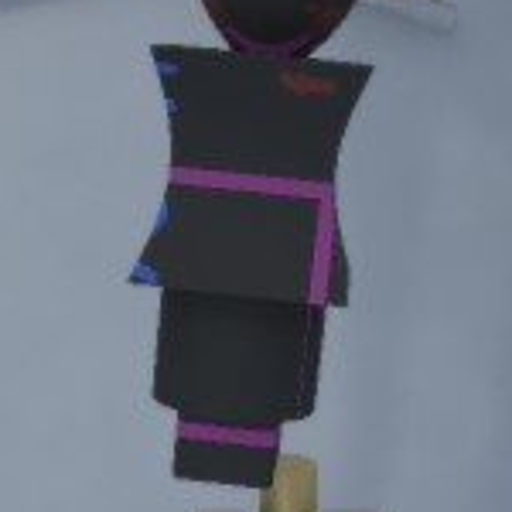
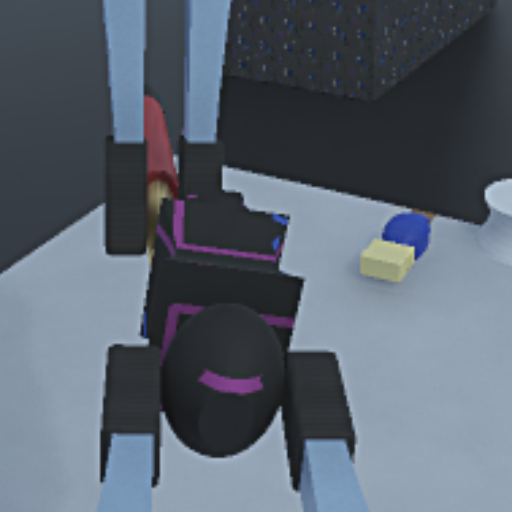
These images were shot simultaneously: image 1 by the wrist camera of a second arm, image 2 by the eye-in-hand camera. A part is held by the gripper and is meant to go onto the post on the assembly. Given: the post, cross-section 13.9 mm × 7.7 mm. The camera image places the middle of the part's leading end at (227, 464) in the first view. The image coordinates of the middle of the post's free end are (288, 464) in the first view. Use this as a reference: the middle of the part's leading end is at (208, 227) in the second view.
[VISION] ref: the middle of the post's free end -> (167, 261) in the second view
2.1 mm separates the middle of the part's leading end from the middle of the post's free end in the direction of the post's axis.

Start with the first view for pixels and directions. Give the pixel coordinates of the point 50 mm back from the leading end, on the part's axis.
(268, 66)
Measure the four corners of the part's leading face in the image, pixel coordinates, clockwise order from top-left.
(187, 440), (279, 451), (271, 490), (170, 478)
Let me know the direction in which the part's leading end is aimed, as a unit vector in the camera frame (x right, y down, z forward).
[-0.10, 0.95, 0.29]
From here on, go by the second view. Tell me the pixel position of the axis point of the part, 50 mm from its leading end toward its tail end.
(218, 341)
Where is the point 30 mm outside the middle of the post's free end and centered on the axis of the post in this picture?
(180, 334)
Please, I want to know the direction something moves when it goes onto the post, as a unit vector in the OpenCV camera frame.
[-0.09, -0.53, 0.84]
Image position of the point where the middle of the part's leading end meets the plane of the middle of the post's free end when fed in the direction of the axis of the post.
(207, 222)
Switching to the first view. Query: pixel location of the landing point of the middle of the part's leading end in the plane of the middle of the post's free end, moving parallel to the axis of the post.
(227, 480)
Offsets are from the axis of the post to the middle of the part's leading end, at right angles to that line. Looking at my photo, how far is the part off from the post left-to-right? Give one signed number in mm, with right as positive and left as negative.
-8 mm
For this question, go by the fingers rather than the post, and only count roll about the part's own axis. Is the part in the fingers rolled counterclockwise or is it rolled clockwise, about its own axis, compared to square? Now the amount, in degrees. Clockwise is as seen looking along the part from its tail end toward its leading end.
Clockwise, 6 degrees
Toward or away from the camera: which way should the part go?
Away from the camera
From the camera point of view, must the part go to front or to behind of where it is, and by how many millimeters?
To behind, 10 mm
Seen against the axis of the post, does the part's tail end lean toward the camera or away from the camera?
Toward
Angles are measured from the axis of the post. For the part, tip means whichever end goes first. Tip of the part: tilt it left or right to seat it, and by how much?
Right by 5°
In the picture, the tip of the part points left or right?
left
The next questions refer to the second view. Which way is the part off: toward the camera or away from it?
Toward the camera, 7 mm.
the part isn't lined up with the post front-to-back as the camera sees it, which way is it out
forward, toward the camera
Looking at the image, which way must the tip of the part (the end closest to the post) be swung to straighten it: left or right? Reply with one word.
left
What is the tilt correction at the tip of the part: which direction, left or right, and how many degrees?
Left, 4°
